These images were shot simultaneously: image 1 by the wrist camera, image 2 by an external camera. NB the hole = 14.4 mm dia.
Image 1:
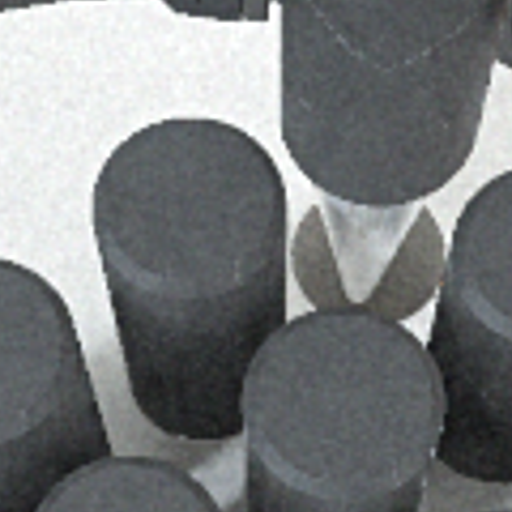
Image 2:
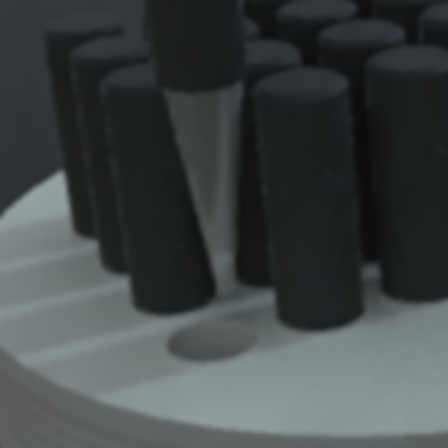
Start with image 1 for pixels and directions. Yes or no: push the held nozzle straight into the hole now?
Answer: No. Move the held nozzle 6 mm away from the viewer. Then guide it straight in.
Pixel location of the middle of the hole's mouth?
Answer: [368, 255]
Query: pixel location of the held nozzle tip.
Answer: [358, 290]
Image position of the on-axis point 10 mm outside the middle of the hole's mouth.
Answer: [373, 213]
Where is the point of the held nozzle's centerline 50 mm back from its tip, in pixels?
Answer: [390, 16]
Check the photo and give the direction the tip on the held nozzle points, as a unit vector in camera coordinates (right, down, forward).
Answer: [0.03, 0.29, 0.96]
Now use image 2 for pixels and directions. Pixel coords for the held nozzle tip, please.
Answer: [226, 290]
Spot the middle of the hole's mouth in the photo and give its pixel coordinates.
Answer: [212, 340]
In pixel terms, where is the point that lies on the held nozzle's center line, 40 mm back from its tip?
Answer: [198, 45]
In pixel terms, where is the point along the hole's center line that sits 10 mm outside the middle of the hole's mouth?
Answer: [205, 282]
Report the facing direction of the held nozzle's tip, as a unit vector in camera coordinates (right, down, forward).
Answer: [0.09, 0.91, 0.42]
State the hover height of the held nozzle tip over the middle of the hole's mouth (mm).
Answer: 6 mm
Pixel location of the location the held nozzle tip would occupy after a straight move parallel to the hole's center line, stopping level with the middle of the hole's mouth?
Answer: [230, 324]
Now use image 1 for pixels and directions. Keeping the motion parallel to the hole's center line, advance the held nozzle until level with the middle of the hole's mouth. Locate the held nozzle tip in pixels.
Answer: [355, 313]
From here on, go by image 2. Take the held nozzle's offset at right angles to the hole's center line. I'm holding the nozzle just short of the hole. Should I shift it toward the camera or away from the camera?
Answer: I should shift it toward the camera.
